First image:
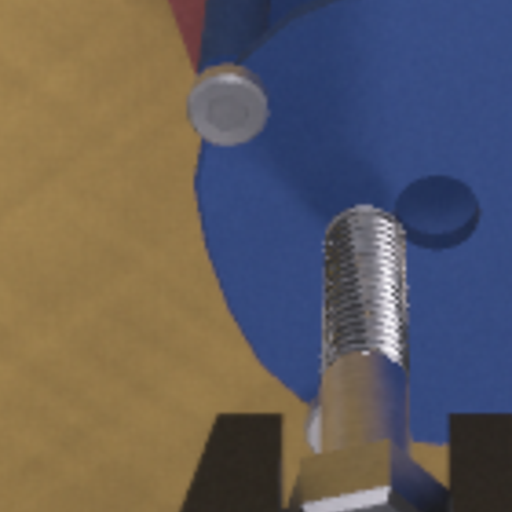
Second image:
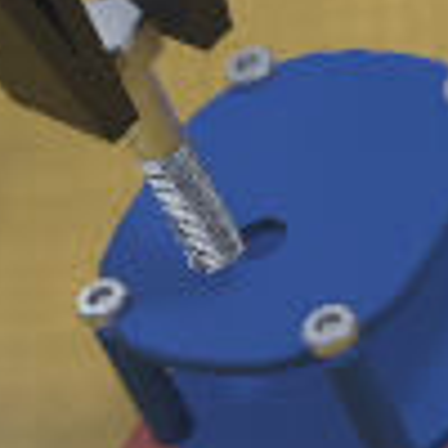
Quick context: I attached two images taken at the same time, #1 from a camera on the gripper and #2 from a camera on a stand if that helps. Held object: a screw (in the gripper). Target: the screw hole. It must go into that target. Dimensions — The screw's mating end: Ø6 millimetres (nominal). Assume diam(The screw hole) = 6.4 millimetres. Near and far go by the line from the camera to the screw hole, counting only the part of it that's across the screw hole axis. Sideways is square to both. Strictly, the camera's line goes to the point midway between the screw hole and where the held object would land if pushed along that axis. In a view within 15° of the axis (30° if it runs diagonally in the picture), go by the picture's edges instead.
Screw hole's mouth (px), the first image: [436, 212]
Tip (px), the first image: [365, 238]
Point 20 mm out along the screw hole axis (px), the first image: [445, 387]
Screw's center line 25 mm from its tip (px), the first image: [365, 470]
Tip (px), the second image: [217, 253]
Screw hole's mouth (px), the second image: [258, 239]
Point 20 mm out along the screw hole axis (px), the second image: [190, 106]
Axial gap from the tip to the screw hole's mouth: 3 mm
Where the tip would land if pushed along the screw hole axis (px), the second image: [227, 272]
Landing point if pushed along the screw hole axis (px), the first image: [365, 215]
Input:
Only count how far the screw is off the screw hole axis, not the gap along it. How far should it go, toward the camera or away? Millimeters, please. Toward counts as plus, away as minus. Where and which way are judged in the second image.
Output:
-3 mm
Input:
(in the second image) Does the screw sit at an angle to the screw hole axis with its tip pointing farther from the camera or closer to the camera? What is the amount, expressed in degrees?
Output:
0°
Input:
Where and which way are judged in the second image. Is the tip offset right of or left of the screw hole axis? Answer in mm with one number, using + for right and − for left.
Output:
-5
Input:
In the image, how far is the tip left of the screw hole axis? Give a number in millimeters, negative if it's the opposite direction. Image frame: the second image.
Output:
5
